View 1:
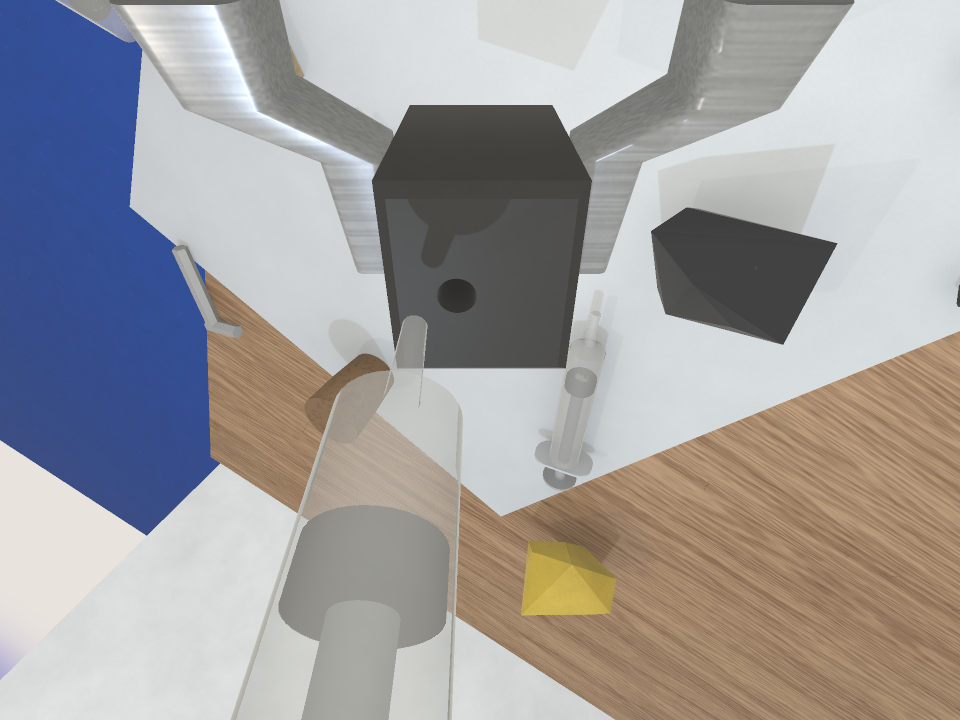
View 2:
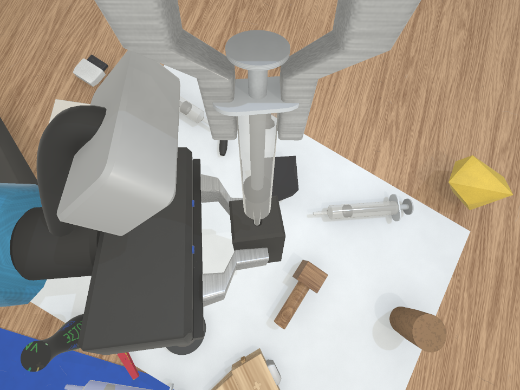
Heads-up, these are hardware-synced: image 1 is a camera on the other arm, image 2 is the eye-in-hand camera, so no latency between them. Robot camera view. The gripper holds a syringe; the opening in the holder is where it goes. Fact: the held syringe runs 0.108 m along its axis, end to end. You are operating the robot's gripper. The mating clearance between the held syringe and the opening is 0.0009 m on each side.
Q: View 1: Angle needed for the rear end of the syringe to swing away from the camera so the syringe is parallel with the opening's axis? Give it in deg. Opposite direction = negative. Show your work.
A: If it were straight, the syringe would be seen about 35° from end-on
It's seen about 36° from end-on
Its rear end leans 36 - 35 = 1° farther from the camera, so its tip points closer to the camera
Answer: -1
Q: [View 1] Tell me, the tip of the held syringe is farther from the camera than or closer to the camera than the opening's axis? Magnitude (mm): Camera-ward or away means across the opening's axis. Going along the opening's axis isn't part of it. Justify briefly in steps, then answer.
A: View 1: tip at x=414, y=325, opening at x=456, y=296
View 2: tip at x=257, y=222, opening at x=257, y=221
Let g be the gap along the axis, d the offset away from view 1's camera, and s the offset to the right in view 1
s ≈ -5.7 mm
In view 1 it looks 4.7 mm out along the axis: 0.52 g + 0.85 d + 0.06 s = 4.7
In view 2 it looks -0.4 mm across the axis (right is positive): 1.0 d + 0.06 s = -0.4
Solving: g = 9.8 mm, d = -0.1 mm
Answer: 0.1 mm closer
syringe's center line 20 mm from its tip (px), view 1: x=396, y=428
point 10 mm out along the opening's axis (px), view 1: x=454, y=332
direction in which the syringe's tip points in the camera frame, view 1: [0.00, -0.64, 0.77]
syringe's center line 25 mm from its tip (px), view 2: x=257, y=201
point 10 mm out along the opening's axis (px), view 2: x=257, y=214
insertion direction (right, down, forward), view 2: [0.01, 0.54, 0.84]
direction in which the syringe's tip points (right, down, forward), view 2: [-0.01, 0.54, 0.84]
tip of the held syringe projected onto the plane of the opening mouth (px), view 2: x=257, y=229
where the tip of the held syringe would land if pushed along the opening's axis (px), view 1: x=421, y=290
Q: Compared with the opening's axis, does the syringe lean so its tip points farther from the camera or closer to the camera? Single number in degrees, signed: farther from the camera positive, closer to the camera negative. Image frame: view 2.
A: 0
